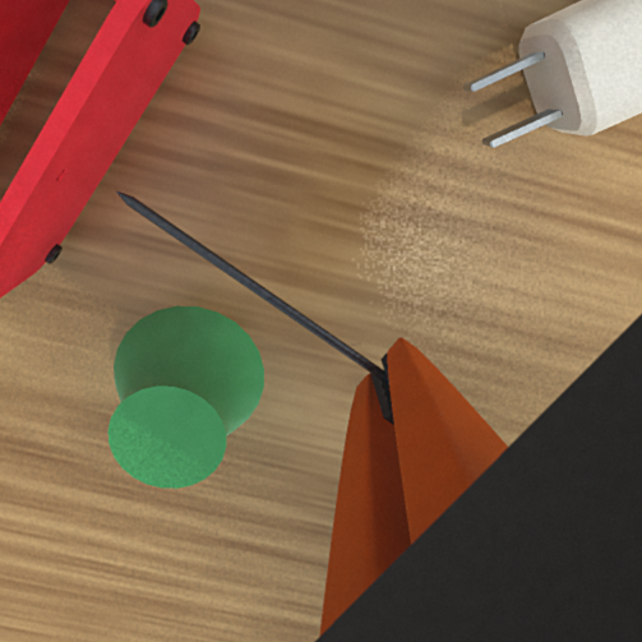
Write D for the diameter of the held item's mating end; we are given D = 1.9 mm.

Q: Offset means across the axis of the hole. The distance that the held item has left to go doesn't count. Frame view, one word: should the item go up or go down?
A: down
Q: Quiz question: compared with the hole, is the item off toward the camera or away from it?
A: Toward it
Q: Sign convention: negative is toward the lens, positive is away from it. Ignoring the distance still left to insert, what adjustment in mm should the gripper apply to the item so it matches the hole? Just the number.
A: 6
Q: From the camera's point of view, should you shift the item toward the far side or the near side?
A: The far side
